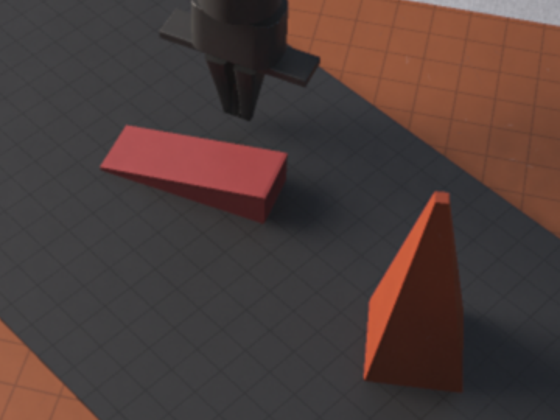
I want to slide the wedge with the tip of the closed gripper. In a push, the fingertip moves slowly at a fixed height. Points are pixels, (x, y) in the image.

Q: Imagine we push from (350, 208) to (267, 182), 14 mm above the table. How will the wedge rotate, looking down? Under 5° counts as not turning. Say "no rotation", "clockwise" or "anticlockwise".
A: no rotation
